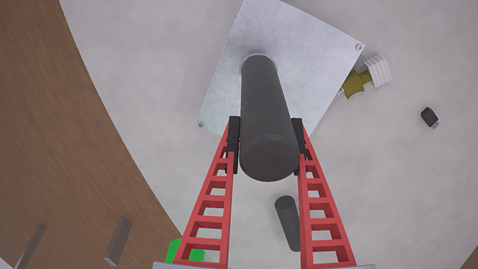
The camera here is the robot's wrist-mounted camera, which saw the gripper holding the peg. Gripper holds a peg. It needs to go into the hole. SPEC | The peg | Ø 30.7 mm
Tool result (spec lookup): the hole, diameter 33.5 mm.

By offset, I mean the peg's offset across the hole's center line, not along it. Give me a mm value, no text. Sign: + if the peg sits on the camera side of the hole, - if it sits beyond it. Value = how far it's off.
6
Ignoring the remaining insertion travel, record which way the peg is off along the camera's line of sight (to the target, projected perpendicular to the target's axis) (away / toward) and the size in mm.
Toward, 6 mm
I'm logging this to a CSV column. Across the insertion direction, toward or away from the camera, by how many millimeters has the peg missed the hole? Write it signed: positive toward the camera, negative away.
6
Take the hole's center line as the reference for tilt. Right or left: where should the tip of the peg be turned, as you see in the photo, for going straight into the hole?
right
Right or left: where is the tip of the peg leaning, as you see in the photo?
left
